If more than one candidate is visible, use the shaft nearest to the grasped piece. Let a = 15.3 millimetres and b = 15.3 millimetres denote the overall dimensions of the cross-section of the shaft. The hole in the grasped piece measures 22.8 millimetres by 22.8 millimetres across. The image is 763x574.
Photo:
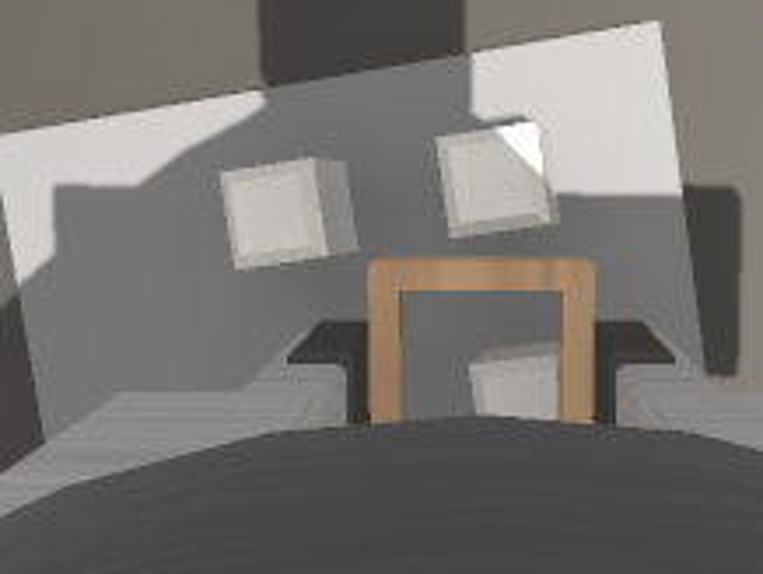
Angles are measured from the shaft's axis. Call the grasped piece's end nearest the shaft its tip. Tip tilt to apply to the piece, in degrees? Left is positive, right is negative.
-9°
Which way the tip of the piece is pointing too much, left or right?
It points too much to the left.
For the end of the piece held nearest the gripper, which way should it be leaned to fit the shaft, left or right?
left
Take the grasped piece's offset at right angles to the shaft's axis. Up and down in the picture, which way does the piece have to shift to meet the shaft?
Down
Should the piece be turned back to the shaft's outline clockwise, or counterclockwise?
counterclockwise
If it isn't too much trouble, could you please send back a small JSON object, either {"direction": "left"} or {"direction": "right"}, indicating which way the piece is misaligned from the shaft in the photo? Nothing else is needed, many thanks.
{"direction": "left"}
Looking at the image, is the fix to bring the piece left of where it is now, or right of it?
The fix is to bring it right.
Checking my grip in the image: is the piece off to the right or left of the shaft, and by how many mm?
Left, 5.9 mm
